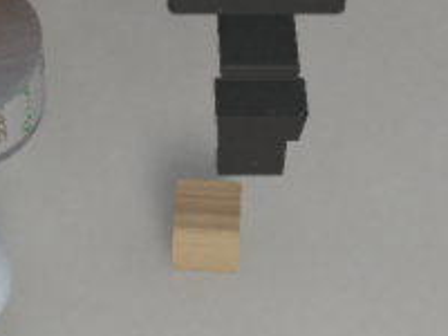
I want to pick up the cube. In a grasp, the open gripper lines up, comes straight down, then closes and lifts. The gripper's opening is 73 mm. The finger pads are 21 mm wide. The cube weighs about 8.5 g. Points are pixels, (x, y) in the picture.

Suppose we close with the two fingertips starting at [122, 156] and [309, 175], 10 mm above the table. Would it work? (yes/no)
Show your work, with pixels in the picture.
Way in: clear.
Between the pads: nothing. They close 10 mm to the side of it.
Answer: no
